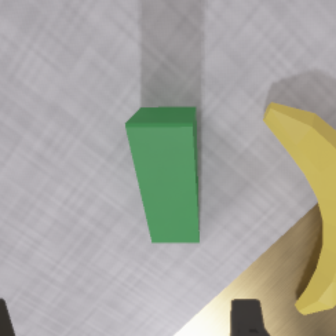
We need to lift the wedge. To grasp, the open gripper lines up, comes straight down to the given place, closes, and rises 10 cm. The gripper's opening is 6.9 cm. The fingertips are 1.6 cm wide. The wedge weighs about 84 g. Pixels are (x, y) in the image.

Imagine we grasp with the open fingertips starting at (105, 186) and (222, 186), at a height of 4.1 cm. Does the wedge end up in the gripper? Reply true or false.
false
